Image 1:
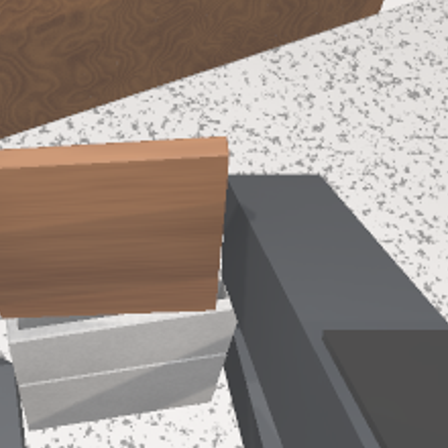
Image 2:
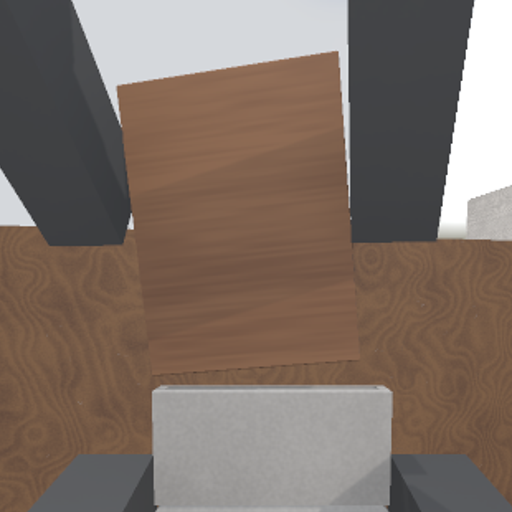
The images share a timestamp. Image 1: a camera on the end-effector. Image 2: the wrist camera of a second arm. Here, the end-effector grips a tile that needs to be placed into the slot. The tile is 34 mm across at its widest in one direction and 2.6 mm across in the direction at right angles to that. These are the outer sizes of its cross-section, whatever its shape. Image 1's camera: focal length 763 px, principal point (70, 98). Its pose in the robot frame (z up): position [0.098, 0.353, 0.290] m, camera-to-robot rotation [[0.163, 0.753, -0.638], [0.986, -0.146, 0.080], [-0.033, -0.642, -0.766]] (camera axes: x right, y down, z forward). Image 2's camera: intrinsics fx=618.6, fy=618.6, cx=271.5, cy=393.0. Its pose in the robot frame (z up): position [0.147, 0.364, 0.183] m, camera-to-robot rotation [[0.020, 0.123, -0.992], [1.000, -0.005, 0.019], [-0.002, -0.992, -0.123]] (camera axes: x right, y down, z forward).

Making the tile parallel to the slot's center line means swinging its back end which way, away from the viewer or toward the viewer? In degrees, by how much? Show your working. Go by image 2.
If it were straight, the tile would be seen about 85° from end-on
It's seen about 83° from end-on
Its back end leans 85 - 83 = 2° toward the viewer, so its lower end points away from the viewer
So: Away, 2 deg
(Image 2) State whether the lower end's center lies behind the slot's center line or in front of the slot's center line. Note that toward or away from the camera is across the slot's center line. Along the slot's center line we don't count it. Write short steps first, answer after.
Image 2: lower end at (254, 367), slot at (272, 387)
Image 1: lower end at (107, 307), slot at (122, 304)
Let g be the gap along the axis, d the offset away from image 2's camera, and s the offset to the right in image 2
s ≈ -2.8 mm
In image 2 it looks 3.2 mm out along the axis: 0.99 g + 0.11 d = 3.2
In image 1 it looks -0.6 mm out along the axis: 0.42 g + 0.88 d + 0.22 s = -0.6
Solving: g = 3.4 mm, d = -1.6 mm
So: In front
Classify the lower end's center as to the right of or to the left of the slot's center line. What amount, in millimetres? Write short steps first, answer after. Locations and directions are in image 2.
Lower end at (254, 367), slot at (272, 387)
Gap along the axis ≈ 3.4 mm
Pushed straight in, it lands at (254, 388)
Its miss has a component of 17.2 px to the left
Scale that way ≈ 6.09 px/mm
Offset = 17.2 / 6.09 = 2.8 mm
So: Left, 2.8 mm
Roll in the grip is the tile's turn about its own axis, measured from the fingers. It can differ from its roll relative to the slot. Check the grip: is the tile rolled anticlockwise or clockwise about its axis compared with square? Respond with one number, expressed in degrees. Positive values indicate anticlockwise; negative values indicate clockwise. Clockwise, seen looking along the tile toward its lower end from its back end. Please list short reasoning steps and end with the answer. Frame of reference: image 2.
Across its lower end, its midline runs from (155, 375) to (360, 359)
Square in the fingers, that would run from (155, 375) to (360, 359)
So it's rolled about 0°
So: 0
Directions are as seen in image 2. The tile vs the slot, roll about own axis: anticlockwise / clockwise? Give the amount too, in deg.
Clockwise, 9 deg
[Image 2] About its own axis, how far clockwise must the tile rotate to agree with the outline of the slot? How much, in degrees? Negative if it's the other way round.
-9
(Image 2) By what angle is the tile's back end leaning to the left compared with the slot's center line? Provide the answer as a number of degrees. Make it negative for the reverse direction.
+5
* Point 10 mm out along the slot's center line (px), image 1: (123, 276)
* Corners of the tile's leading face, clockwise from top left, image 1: (3, 303), (214, 295), (215, 311), (2, 319)
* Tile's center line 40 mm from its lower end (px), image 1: (80, 177)
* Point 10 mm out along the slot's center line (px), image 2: (272, 326)
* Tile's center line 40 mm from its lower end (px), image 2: (229, 107)
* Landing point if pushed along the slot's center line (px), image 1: (107, 316)
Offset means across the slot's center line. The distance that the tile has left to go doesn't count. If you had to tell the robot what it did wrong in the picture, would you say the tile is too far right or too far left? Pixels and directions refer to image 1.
I'd say it's too far left.
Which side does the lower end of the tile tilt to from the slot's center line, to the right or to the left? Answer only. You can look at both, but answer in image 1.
Right
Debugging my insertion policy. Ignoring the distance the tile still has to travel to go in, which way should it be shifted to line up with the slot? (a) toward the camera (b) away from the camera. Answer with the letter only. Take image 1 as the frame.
b
